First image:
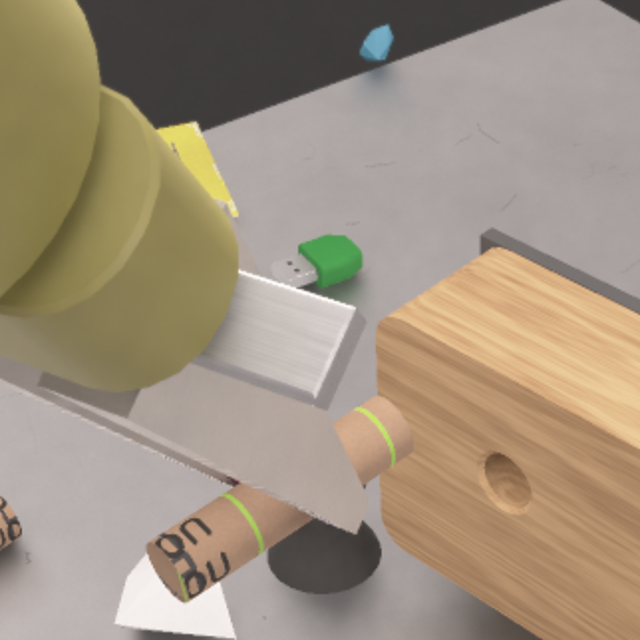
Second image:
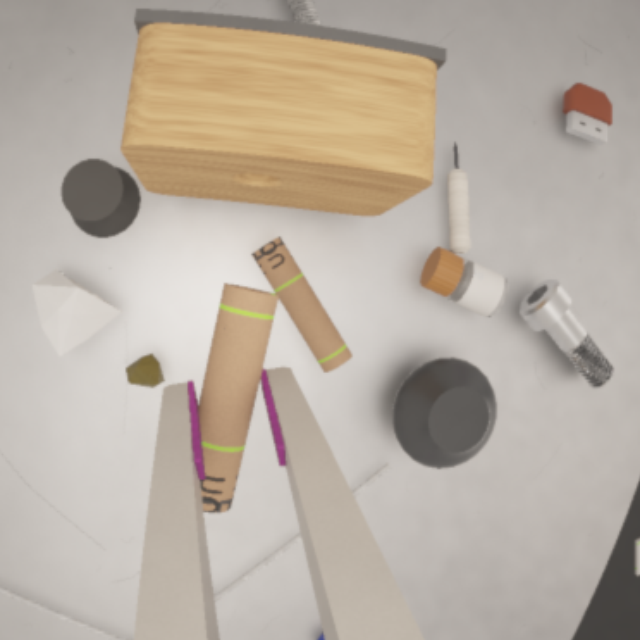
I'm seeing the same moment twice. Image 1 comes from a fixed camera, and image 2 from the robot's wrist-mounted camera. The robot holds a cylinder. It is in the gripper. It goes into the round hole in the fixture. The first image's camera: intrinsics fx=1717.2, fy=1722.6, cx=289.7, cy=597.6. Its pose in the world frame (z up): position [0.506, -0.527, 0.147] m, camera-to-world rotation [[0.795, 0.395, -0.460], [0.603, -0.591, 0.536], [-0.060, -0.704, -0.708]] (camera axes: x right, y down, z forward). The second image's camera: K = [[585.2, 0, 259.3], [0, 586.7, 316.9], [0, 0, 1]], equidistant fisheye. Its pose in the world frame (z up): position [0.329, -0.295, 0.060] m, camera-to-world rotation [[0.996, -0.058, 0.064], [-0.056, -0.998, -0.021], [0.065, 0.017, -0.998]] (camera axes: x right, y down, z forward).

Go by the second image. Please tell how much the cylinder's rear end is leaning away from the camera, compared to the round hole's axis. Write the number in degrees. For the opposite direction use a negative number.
6
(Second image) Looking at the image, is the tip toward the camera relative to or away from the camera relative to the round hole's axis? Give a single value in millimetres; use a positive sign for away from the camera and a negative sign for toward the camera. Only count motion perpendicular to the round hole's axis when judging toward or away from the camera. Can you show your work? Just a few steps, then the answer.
The second image: tip at [251, 289], round hole at [257, 180]
The first image: tip at [391, 425], round hole at [504, 483]
Let g be the gap along the axis, d the offset away from the second image's camera, and s the offset to the right in the second image
s ≈ 1.3 mm
In the second image it looks 28.3 mm out along the axis: 0.98 g + 0.22 d = 28.3
In the first image it looks -24.7 mm across the axis (down is positive): 0.62 d + 0.79 s = -24.7
Solving: g = 38.2 mm, d = -41.5 mm
Final answer: -41.5
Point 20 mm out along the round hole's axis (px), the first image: [449, 524]
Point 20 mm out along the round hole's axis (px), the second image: [252, 238]
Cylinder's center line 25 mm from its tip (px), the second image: [231, 381]
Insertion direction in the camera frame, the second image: [0.10, -1.00, -0.01]
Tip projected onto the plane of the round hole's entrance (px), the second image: [265, 146]
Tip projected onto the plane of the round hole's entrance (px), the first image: [507, 345]
